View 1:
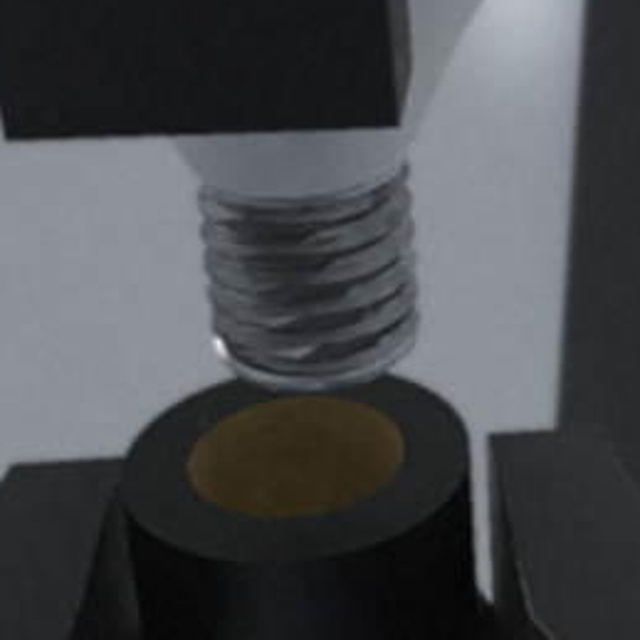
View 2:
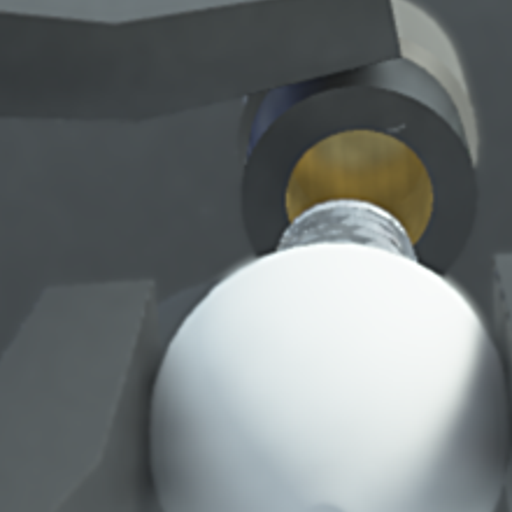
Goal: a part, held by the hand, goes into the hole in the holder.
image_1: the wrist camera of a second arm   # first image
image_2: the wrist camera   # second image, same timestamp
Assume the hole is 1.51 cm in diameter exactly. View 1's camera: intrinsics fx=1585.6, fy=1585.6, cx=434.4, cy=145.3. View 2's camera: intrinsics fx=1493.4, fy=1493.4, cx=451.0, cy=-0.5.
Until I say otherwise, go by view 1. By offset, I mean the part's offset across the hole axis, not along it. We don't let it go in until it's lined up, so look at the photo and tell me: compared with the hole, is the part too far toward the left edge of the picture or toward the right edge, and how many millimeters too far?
Toward the right edge, 2 mm
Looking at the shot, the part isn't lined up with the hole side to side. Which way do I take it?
Left
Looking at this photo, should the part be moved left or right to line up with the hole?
It should be moved left.
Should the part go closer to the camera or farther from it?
Farther
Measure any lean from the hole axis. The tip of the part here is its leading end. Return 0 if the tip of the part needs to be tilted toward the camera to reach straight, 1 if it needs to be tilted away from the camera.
0
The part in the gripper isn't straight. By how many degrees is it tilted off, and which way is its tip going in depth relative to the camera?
2°, tip away from the camera
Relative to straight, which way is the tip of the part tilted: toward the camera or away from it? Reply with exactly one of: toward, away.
away
